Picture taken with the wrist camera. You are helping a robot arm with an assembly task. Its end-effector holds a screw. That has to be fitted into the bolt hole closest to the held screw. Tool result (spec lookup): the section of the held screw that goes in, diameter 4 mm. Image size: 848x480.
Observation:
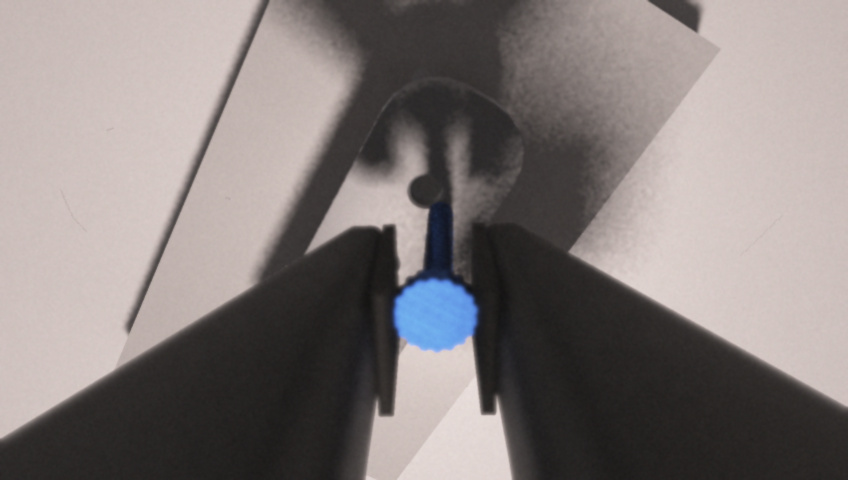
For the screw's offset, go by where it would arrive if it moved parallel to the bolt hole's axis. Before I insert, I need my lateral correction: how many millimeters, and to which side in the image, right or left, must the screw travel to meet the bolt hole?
2.3 mm, left
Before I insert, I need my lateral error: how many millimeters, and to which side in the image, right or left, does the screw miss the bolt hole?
2.3 mm, right
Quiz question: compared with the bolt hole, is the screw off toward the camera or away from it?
Away from it
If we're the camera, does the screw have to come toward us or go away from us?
toward us
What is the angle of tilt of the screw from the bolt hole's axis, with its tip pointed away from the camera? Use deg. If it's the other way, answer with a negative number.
2
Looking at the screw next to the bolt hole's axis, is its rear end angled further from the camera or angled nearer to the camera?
Nearer
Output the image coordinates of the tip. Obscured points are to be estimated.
(441, 212)
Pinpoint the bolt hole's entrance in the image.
(426, 191)
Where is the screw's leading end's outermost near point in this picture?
(440, 201)
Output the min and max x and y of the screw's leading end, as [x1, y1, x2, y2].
[428, 201, 453, 223]
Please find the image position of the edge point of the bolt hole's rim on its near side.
(425, 176)
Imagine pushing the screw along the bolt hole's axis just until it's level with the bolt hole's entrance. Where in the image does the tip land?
(440, 209)
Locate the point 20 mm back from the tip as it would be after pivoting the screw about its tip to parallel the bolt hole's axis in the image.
(443, 277)
